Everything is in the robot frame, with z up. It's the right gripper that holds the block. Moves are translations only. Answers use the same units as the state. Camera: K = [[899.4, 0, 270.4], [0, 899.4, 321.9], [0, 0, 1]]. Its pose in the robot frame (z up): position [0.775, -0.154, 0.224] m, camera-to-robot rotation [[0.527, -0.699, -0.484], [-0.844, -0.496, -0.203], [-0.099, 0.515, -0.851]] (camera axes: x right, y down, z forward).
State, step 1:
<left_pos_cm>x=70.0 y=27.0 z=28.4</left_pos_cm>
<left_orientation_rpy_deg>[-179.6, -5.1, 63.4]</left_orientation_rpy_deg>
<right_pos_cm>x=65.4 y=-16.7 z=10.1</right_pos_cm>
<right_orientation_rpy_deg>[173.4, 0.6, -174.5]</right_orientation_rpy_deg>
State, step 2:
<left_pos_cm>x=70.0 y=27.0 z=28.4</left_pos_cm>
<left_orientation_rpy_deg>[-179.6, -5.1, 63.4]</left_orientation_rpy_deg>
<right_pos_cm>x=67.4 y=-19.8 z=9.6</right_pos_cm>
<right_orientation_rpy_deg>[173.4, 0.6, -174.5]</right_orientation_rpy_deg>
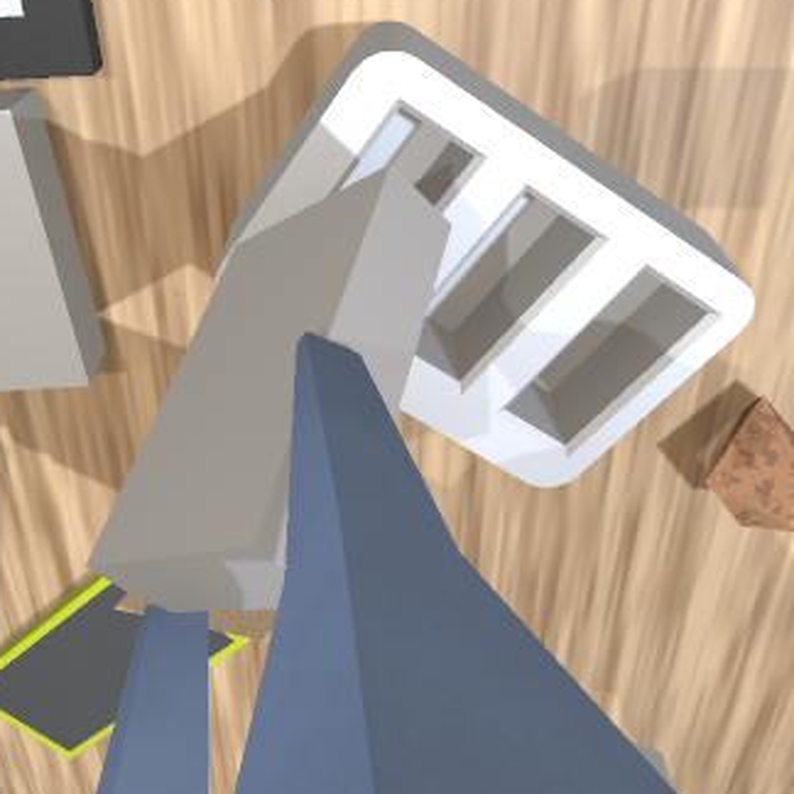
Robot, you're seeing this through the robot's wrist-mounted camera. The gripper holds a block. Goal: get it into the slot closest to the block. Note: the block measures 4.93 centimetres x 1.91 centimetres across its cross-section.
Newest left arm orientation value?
[-179.6, -5.1, 63.4]

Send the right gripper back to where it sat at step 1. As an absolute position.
x=65.4 y=-16.7 z=10.1
